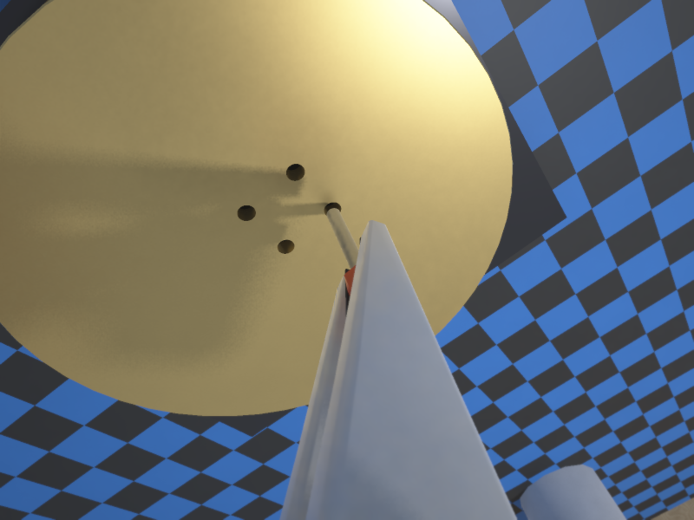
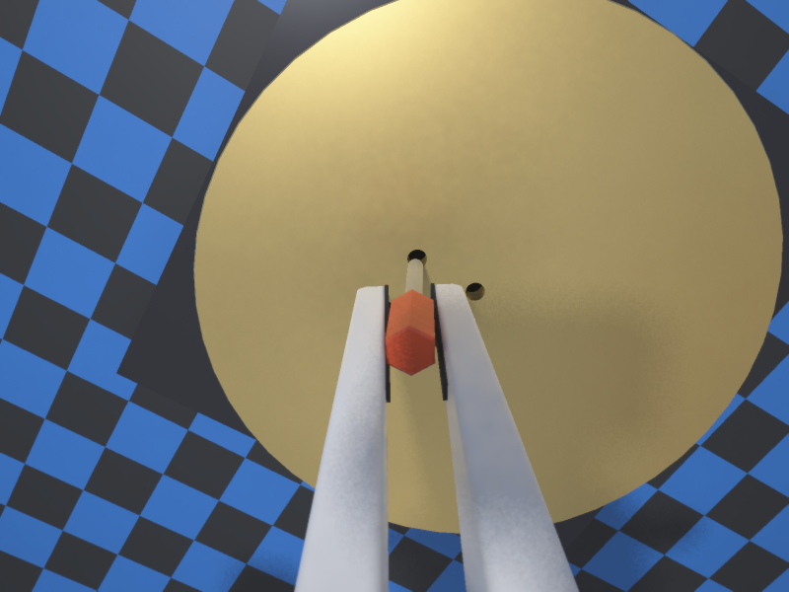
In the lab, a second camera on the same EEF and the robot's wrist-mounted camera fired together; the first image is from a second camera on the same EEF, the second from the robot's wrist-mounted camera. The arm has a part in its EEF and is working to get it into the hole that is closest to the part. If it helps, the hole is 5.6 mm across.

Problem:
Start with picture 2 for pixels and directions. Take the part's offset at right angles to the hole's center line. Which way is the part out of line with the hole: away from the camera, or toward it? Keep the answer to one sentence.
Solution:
It is out of line away from the camera.
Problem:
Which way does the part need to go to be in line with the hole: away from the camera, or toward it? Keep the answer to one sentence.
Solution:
It needs to go toward the camera.
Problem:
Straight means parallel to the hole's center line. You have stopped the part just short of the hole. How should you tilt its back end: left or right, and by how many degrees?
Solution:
Right, 2°
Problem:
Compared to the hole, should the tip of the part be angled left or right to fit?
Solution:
Left.
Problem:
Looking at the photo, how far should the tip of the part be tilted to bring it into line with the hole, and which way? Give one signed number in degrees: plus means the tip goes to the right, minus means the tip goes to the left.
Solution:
-2°
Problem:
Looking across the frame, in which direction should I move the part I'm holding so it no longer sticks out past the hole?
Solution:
To the right.
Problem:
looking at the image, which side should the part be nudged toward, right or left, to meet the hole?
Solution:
right
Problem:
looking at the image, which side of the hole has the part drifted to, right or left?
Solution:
left
